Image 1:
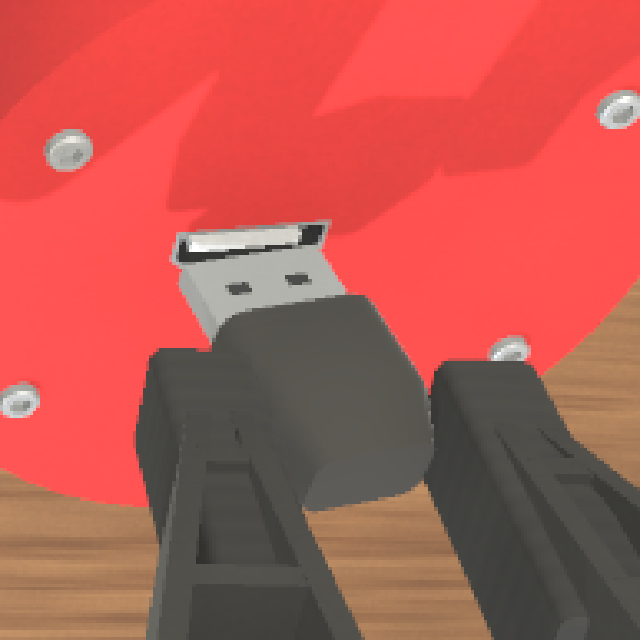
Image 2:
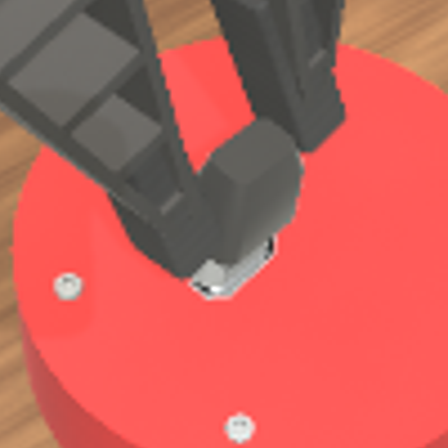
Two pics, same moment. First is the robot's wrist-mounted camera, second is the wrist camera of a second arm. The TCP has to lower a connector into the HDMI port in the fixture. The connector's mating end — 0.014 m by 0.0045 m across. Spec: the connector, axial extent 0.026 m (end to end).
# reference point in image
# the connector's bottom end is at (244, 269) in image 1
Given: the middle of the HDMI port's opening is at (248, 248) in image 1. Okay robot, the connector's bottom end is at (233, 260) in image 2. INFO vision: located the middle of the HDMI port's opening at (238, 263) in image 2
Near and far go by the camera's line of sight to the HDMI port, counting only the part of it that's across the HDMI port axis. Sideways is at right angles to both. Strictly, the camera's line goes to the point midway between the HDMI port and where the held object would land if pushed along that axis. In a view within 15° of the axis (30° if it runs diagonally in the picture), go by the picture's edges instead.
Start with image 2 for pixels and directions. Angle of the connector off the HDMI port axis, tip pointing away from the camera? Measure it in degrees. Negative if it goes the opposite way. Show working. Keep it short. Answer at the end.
If it were straight, the connector would be seen about 31° from end-on
It's seen about 36° from end-on
Its rear end leans 36 - 31 = 5° away from the camera, so its tip points toward the camera
Answer: -5
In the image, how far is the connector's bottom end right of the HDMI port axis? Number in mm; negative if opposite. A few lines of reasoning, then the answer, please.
Tip at (233, 260), HDMI port at (238, 263)
Gap along the axis ≈ 2.6 mm
Pushed straight in, it lands at (232, 269)
Its miss has a component of 5.2 px left
Scale that way ≈ 6.67 px/mm
Offset = 5.2 / 6.67 = 0.8 mm
Answer: -0.8
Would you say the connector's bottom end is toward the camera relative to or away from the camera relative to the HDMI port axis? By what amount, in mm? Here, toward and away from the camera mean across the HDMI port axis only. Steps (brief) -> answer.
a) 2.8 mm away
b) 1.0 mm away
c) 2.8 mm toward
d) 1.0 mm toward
Image 2: tip at (233, 260), HDMI port at (238, 263)
Image 1: tip at (244, 269), HDMI port at (248, 248)
Let g be the gap along the axis, d the offset away from image 2's camera, and s the offset to the right in image 2
s ≈ -0.8 mm
In image 2 it looks 0.5 mm out along the axis: 0.52 g + 0.86 d = 0.5
In image 1 it looks 1.6 mm out along the axis: 0.77 g - 0.12 d + 0.63 s = 1.6
Solving: g = 2.6 mm, d = -1.0 mm
Answer: d
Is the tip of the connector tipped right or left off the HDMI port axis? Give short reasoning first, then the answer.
Tip at (233, 260)
20 mm back along its center line: (248, 177)
If it were straight, that would be at (237, 186)
The difference has a component of 10.0 px right
At about 7.14 px/mm, that's 10.0 / 7.14 = 1.4 mm
Its rear end leans asin(1.4 / 20) = 4° that way, so its tip points left
Answer: left
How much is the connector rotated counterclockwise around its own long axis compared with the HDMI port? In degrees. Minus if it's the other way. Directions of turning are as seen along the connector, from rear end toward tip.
-2
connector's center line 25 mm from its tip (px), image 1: (363, 468)
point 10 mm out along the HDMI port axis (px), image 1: (282, 324)
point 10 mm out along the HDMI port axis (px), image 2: (240, 228)
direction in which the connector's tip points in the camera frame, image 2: [-0.14, 0.54, 0.83]
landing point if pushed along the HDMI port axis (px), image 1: (235, 250)
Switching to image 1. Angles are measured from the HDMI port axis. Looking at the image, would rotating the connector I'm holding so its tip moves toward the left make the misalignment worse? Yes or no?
Yes
